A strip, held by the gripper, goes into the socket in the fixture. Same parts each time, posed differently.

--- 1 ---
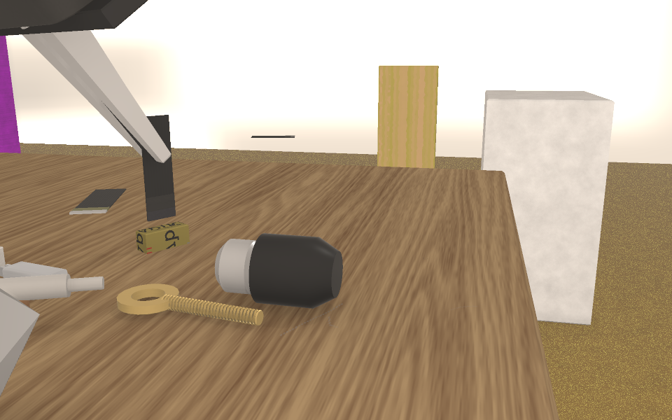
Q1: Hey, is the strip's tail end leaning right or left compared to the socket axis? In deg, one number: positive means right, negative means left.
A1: 0
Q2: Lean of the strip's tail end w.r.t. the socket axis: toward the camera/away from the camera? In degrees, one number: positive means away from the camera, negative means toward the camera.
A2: 0
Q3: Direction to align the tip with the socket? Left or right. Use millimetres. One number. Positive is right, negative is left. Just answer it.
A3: 0.0
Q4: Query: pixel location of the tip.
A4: [161, 218]
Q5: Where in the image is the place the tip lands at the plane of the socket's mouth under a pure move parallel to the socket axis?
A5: [162, 227]
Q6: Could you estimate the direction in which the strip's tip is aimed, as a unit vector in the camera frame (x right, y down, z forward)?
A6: [0.00, 0.97, 0.24]
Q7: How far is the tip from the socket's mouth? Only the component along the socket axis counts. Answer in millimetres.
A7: 3.9 mm

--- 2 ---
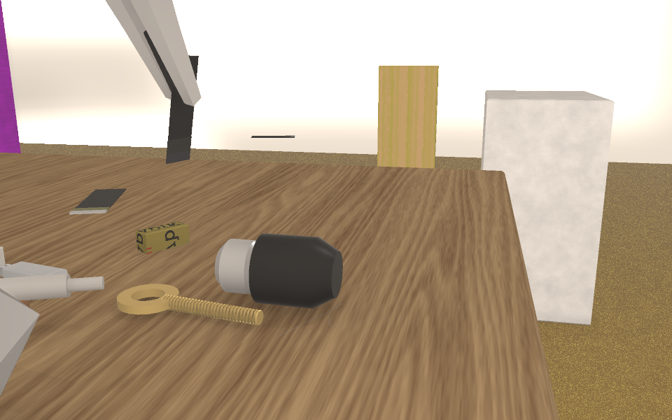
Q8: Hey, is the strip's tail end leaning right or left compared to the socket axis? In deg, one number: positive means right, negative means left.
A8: 8
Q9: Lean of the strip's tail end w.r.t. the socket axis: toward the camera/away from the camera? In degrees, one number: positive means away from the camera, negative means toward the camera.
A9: -7
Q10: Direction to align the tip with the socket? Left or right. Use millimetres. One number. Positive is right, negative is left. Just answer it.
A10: -8.2
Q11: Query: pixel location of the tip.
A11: [177, 161]
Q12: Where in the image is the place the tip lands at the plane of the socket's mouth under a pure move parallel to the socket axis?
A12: [182, 227]
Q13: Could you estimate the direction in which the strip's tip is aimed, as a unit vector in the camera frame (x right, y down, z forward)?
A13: [-0.16, 0.93, 0.32]
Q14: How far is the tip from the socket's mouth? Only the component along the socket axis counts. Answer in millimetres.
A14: 28.5 mm

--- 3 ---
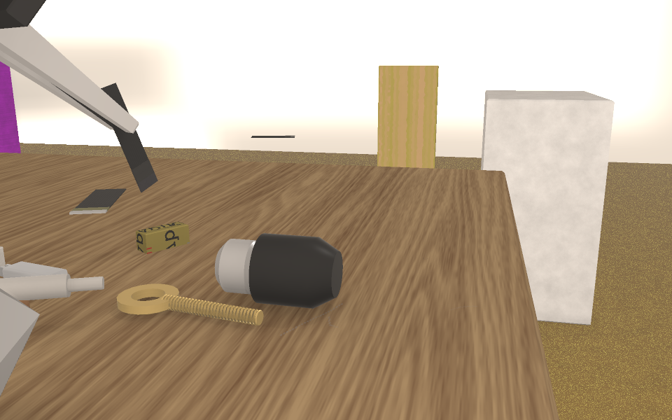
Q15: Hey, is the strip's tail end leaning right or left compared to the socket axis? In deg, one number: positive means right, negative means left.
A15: -18
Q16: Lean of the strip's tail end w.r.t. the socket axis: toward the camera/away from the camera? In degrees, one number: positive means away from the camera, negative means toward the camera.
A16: 0
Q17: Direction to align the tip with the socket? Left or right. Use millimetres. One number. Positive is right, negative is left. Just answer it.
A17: 3.9
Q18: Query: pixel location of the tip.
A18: [149, 186]
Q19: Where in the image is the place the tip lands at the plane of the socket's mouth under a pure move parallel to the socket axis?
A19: [152, 228]
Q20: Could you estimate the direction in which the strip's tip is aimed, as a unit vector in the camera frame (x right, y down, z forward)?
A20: [0.30, 0.90, 0.32]
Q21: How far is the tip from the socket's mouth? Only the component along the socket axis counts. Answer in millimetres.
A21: 18.1 mm
